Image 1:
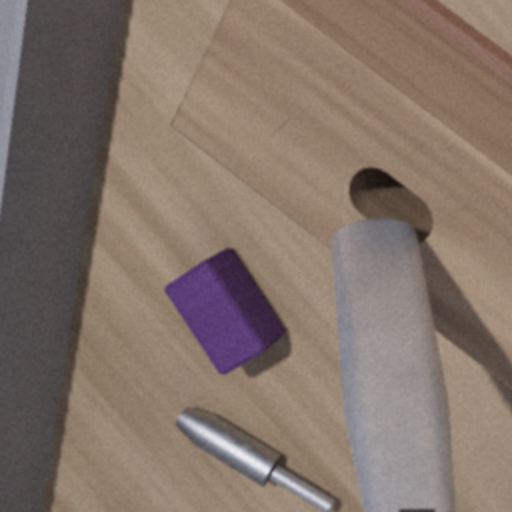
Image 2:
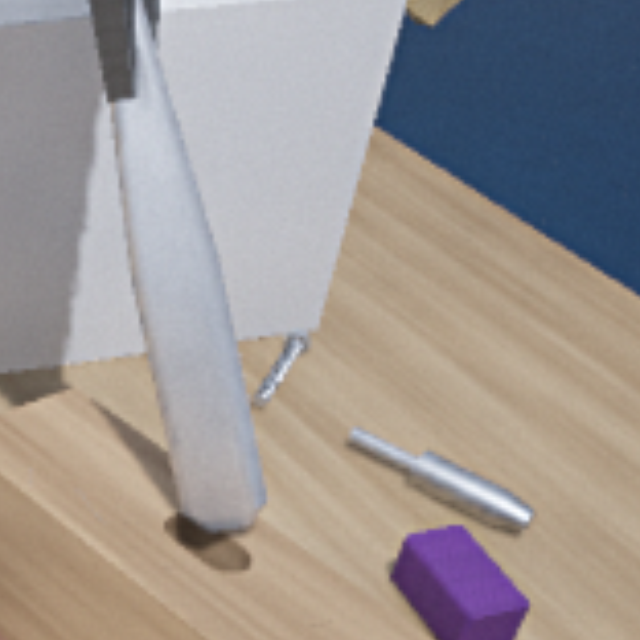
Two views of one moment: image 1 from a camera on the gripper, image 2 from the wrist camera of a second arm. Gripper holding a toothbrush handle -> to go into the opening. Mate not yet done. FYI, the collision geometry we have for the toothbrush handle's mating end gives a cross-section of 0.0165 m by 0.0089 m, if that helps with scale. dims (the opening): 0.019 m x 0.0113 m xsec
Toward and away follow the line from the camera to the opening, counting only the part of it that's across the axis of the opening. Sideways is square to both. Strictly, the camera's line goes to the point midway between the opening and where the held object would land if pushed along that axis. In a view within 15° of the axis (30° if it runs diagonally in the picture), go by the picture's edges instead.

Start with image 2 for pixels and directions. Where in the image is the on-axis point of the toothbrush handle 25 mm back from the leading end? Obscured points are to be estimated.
(203, 403)
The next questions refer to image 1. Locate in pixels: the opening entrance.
(390, 206)
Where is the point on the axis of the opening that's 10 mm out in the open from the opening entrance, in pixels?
(368, 225)
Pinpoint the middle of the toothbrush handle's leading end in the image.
(372, 230)
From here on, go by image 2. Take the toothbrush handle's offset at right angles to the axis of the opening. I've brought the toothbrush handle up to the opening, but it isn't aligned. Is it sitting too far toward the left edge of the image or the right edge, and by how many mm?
The right edge, 2.5 mm
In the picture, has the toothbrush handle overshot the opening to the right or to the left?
It has overshot to the right.
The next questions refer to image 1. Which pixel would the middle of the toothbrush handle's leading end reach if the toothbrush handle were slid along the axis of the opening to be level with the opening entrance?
(378, 226)
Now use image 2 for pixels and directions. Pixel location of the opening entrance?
(207, 542)
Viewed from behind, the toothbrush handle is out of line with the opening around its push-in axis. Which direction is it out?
Counterclockwise
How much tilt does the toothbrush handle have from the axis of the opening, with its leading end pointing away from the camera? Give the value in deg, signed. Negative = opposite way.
-10
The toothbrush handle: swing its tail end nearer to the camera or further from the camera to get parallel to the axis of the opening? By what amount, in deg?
10° nearer
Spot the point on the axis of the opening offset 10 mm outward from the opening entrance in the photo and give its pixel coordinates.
(222, 501)
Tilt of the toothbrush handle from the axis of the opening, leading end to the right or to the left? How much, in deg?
28° right
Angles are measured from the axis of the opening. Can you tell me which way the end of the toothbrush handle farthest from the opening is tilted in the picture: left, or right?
Left
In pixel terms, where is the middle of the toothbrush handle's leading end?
(228, 524)
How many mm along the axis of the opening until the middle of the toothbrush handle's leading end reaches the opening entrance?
2.5 mm
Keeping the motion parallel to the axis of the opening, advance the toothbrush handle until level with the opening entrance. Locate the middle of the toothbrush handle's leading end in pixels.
(224, 534)
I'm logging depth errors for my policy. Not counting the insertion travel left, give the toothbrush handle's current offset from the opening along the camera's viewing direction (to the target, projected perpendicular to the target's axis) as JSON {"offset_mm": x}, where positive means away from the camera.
{"offset_mm": 4.6}
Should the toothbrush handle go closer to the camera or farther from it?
Closer
